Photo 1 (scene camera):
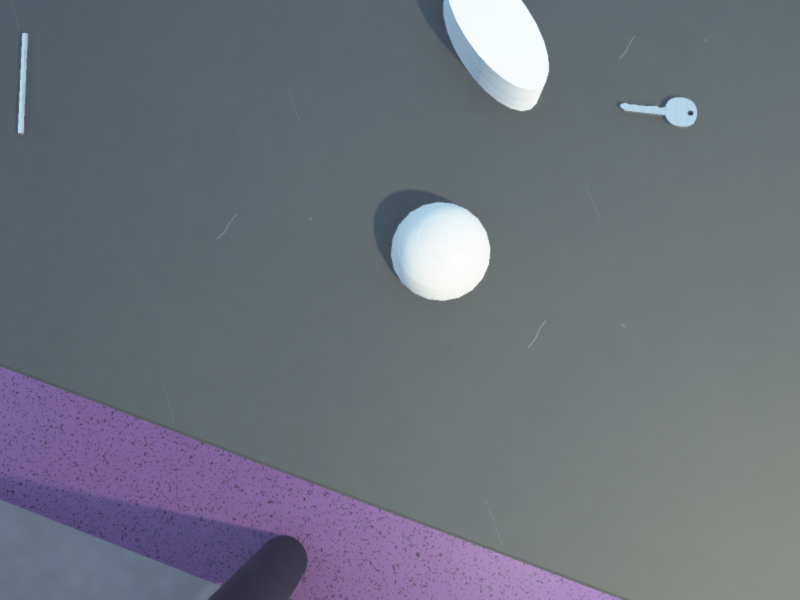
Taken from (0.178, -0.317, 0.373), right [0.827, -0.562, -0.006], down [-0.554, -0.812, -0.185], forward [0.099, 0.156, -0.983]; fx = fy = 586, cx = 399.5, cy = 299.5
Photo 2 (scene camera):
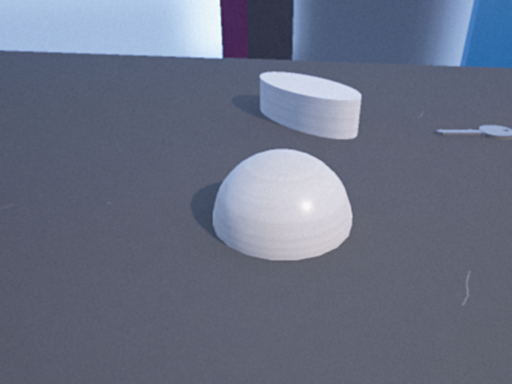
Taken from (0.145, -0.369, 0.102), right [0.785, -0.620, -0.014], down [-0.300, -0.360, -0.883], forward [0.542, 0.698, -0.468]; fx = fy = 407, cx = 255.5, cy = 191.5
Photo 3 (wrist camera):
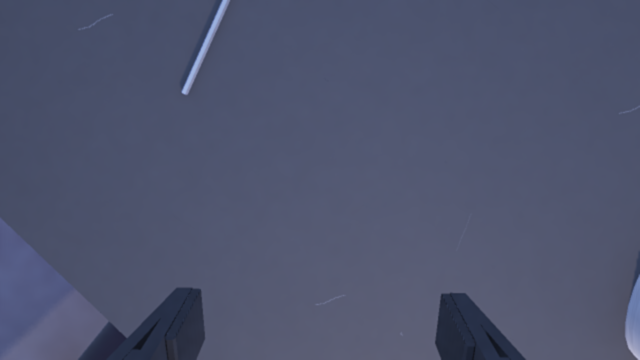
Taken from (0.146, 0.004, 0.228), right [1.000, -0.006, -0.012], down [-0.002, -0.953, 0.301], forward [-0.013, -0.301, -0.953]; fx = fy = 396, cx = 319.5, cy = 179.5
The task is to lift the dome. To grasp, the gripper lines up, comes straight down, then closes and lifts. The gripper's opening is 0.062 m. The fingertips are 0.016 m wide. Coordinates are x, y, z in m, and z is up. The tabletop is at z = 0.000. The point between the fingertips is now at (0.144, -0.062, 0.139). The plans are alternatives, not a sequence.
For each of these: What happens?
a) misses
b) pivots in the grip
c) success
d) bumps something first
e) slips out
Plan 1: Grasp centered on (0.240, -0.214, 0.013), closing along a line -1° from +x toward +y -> d
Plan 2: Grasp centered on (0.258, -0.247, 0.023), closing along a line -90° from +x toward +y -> e
